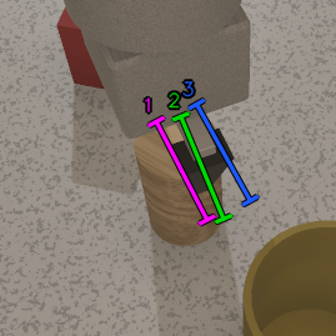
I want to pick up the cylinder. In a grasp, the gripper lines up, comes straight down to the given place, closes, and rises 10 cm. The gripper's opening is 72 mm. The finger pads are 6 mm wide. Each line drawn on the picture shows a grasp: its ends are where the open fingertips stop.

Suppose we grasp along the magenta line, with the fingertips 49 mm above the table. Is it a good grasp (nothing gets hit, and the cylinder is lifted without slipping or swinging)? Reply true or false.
true
